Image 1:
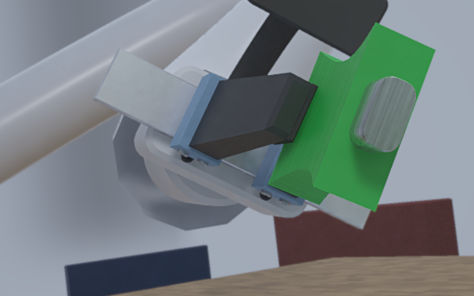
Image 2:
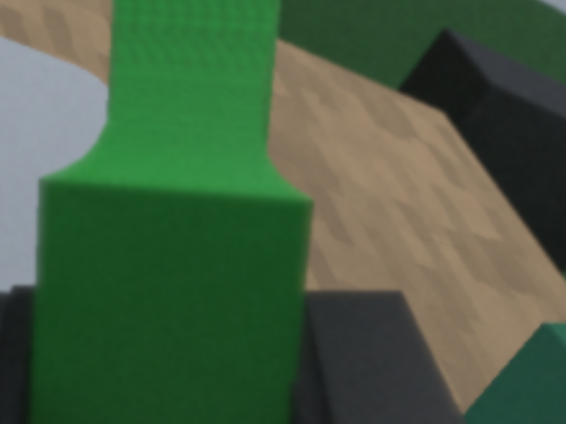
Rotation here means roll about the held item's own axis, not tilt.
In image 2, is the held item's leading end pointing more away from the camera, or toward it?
Away

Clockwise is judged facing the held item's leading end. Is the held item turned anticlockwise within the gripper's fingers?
Yes

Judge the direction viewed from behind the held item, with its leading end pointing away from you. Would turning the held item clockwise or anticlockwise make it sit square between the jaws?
Anticlockwise

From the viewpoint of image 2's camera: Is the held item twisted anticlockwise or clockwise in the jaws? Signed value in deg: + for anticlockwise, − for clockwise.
-4

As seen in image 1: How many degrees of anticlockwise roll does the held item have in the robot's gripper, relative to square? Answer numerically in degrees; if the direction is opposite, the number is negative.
4
